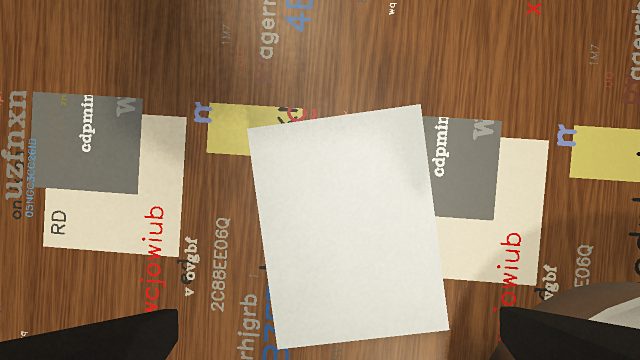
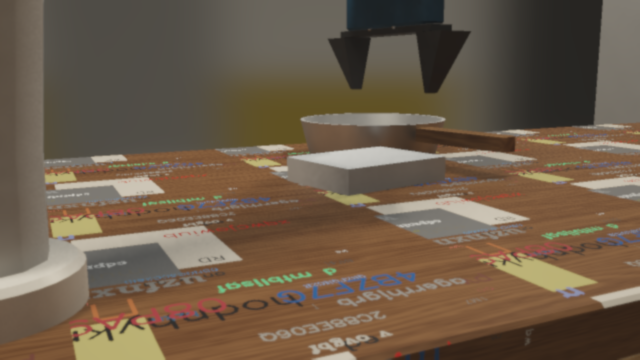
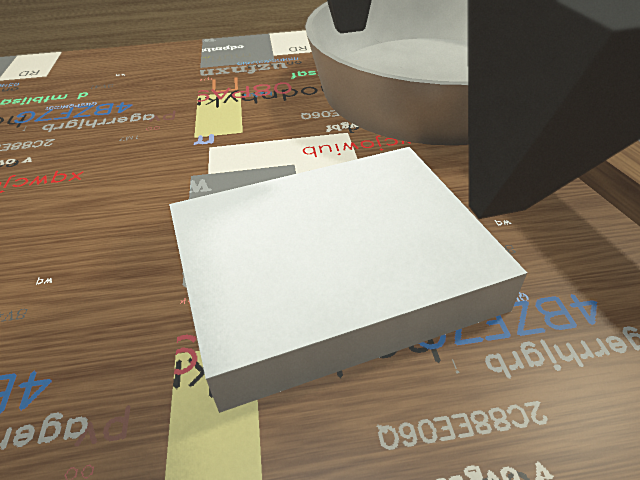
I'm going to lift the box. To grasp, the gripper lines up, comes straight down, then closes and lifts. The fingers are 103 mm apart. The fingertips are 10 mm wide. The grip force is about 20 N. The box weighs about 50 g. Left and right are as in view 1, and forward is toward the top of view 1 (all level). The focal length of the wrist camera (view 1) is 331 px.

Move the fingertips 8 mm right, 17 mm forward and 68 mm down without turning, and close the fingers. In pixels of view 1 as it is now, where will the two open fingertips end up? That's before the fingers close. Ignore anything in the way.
(252, 233) and (449, 230)

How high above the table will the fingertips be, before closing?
10 mm

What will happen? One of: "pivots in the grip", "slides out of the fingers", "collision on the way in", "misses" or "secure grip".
secure grip

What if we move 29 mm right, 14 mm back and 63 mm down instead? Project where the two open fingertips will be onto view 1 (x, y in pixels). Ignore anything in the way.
(290, 295) and (494, 293)

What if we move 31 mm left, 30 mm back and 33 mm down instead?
(143, 355) and (383, 354)

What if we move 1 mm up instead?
(174, 325) and (500, 324)

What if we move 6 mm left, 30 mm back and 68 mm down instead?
(227, 321) and (422, 320)

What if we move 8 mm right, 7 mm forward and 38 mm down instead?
(235, 268) and (473, 265)

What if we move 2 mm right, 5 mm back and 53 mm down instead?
(233, 283) and (448, 281)

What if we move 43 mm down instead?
(222, 281) and (451, 279)
